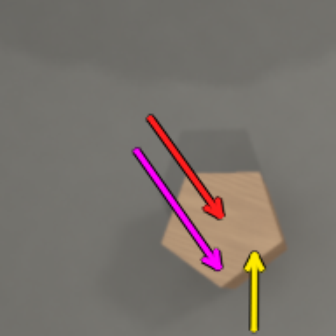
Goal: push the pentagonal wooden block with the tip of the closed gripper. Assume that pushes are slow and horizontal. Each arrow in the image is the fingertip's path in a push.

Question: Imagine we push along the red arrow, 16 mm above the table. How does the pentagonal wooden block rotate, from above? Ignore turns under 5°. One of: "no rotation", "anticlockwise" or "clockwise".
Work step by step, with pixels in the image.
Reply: The push goes from (150, 117) to (220, 215).
In the image, it goes mostly down.
The center of mass is at (229, 228).
The push's line passes through the center of mass.
Pushing down, through the center of mass, slides it with almost no turn.
Answer: no rotation
